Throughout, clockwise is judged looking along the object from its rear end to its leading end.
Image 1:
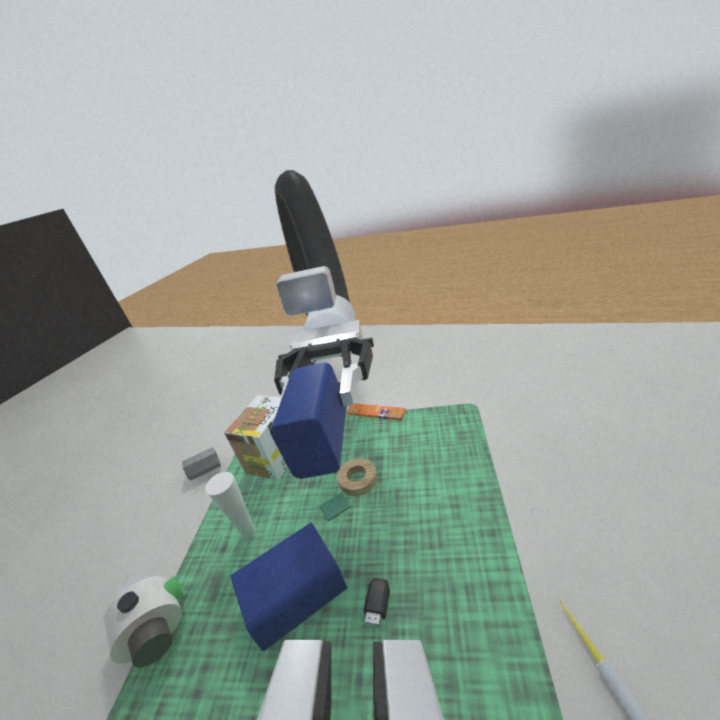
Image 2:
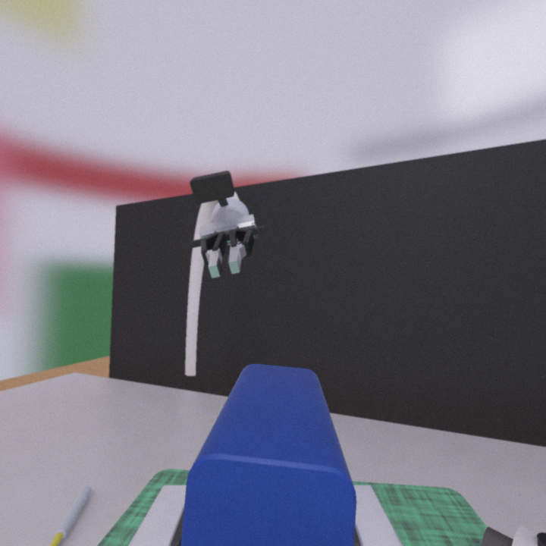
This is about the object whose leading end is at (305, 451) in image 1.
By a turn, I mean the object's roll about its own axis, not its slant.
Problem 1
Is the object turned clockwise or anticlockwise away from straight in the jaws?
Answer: Clockwise
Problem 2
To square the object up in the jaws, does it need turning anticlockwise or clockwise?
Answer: Anticlockwise
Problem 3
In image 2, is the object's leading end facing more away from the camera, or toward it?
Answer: Away
